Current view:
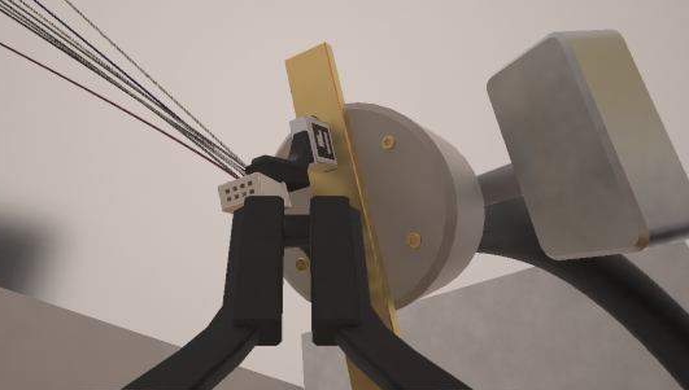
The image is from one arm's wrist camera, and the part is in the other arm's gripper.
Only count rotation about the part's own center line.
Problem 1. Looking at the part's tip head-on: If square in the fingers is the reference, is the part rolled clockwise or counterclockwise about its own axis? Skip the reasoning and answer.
counterclockwise
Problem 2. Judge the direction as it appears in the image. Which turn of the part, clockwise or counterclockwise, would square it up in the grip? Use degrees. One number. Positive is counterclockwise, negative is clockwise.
-5
